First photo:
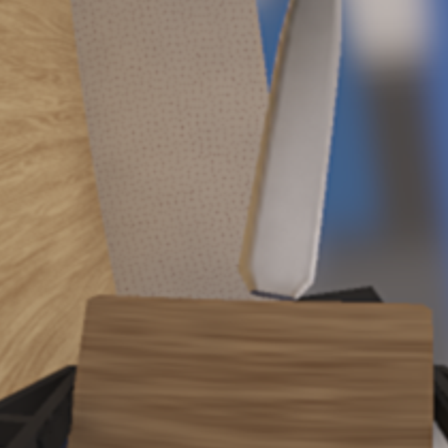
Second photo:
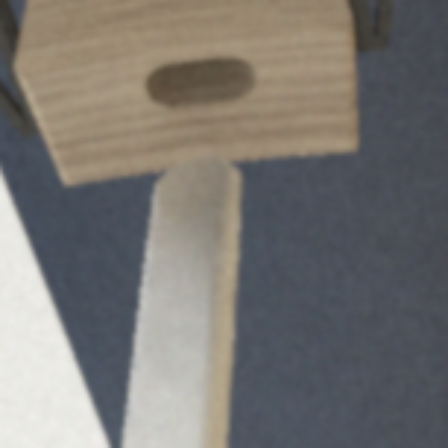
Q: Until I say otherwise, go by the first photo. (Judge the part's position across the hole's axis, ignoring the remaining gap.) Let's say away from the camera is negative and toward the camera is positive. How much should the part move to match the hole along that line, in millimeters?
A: +12 mm
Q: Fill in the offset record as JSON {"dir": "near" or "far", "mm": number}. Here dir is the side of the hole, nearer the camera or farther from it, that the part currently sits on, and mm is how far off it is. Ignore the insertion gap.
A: {"dir": "far", "mm": 12}
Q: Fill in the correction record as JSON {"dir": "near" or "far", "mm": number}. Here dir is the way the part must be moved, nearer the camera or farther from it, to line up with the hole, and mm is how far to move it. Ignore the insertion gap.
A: {"dir": "near", "mm": 12}
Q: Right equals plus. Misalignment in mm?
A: 4 mm
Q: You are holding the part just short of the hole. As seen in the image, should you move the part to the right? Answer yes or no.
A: No
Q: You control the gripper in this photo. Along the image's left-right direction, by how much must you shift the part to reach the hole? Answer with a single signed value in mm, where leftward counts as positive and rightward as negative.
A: +4 mm
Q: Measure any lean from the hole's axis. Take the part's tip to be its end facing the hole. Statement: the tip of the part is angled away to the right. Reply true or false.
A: false
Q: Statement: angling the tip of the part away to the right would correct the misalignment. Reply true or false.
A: true
